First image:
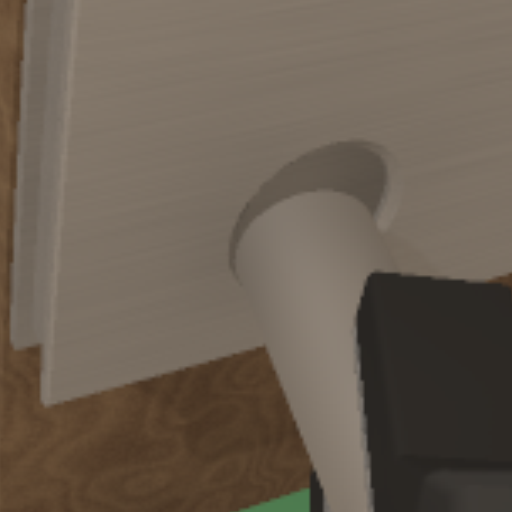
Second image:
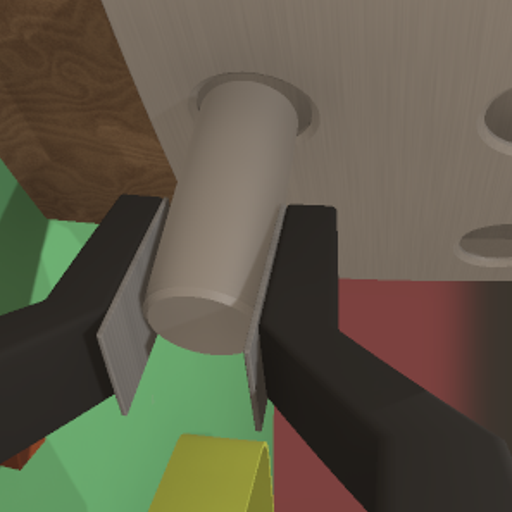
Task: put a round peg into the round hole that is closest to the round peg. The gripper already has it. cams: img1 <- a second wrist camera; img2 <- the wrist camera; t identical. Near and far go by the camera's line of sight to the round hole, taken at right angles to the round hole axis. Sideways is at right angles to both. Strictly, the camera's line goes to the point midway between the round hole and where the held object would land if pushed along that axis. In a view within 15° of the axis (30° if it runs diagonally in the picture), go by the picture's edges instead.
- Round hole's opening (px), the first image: (318, 221)
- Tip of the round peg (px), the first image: (303, 242)
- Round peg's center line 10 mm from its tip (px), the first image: (331, 304)
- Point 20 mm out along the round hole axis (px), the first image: (410, 339)
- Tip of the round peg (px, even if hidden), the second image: (249, 115)
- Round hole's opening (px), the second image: (253, 114)
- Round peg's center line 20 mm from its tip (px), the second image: (228, 208)
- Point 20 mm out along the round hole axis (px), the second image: (236, 217)
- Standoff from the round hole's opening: 3 mm
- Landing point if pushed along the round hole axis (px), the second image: (252, 101)
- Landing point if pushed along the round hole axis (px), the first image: (290, 225)
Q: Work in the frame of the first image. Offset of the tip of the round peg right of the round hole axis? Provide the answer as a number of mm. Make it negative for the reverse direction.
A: -3
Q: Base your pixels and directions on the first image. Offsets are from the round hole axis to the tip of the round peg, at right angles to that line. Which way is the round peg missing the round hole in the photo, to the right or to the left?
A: It's missing it to the left.
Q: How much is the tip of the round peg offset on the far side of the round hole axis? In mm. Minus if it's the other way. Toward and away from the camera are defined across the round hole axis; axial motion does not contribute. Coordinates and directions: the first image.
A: -2
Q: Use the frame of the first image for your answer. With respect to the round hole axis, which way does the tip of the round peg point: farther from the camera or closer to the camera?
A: Farther
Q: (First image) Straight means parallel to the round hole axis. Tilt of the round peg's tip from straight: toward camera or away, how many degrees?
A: Away, 7°
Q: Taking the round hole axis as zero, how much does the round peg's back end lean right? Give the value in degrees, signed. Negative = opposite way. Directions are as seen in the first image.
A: -9
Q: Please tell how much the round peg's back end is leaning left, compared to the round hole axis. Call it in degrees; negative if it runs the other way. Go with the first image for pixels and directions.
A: 9
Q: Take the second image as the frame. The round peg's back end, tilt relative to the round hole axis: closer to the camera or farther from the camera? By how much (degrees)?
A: 12° closer
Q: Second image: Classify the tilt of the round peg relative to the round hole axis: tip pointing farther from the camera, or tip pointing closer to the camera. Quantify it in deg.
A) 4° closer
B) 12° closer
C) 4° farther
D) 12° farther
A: D
